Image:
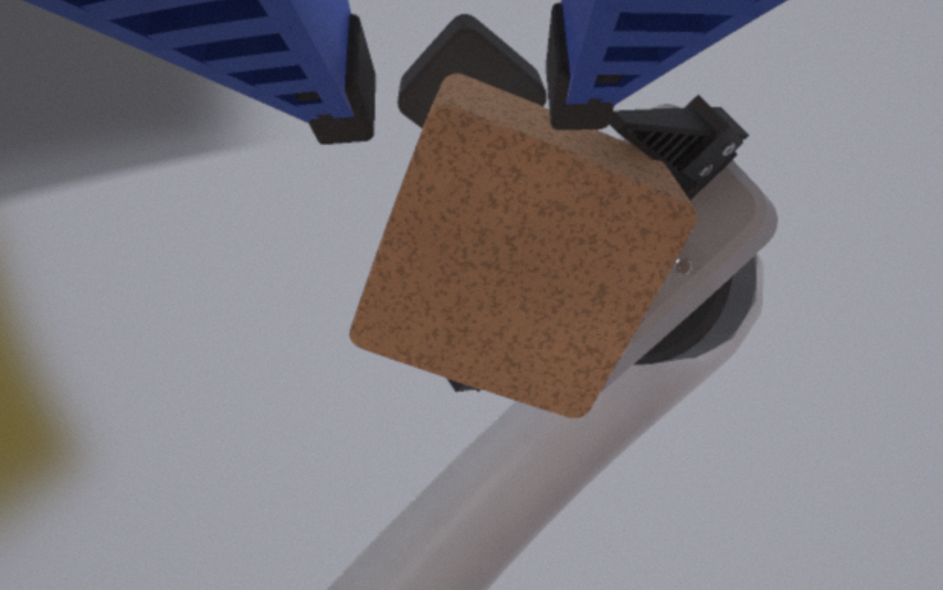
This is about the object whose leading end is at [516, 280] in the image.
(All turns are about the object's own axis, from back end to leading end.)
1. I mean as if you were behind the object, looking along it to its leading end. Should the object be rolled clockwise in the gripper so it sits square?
no
